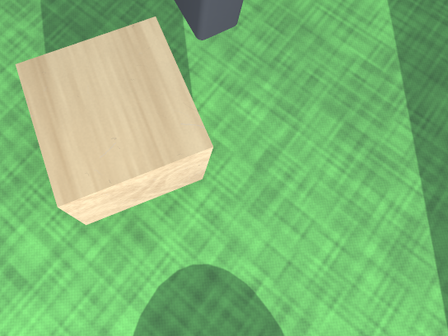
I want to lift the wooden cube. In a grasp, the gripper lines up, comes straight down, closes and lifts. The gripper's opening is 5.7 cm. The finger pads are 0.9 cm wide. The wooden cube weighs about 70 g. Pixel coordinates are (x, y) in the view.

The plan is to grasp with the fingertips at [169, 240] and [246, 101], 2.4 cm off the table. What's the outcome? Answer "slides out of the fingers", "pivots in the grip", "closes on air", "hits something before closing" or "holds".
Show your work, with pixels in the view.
Way in: clear.
The fingers overlap it by 2.5 cm from their tips.
They meet a corner or a slope.
That's too steep for friction to hold.
Answer: slides out of the fingers
